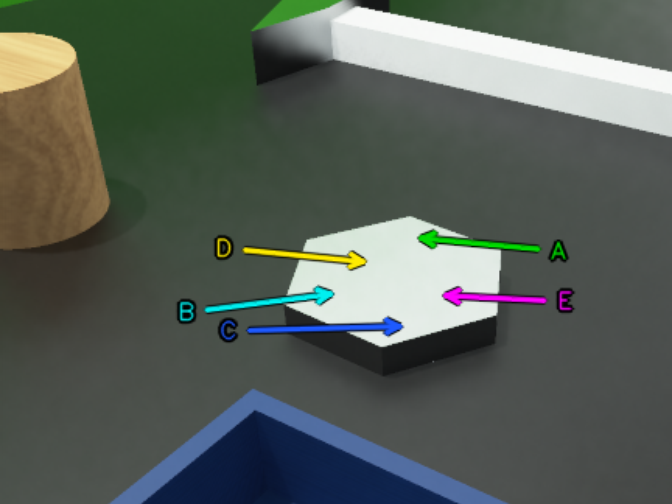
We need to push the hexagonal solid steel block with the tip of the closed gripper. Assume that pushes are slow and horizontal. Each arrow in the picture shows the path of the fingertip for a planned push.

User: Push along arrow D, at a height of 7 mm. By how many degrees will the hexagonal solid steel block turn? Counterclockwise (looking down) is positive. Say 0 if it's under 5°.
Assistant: -22
